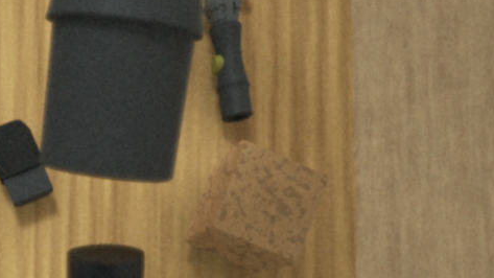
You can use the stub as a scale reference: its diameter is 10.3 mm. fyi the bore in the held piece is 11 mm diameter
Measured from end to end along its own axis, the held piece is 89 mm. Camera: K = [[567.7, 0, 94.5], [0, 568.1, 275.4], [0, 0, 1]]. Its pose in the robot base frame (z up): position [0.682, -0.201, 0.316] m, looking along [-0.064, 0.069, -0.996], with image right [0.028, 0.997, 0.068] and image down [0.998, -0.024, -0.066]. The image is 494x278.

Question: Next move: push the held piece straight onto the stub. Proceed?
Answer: Not yet. Tilt the held piece's tail end 7° left, pivoting on its leading end. Then push it straight on.
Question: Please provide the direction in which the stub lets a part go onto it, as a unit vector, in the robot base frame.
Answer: [0.94, 0.00, -0.34]
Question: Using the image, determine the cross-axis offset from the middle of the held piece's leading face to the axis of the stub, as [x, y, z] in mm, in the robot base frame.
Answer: [0.0, 0.0, 0.0]
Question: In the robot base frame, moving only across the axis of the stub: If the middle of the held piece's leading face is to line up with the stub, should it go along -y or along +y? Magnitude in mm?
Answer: 0.0 mm
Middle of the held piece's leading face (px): (105, 171)
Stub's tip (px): (105, 253)
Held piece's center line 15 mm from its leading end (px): (122, 44)
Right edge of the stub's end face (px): (144, 253)
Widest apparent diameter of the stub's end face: 78 px
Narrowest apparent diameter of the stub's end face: 19 px
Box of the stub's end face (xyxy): [66, 244, 144, 263]
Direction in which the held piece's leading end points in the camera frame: [-0.12, 0.95, 0.28]
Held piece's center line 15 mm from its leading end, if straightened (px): (106, 43)
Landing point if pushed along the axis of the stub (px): (105, 253)
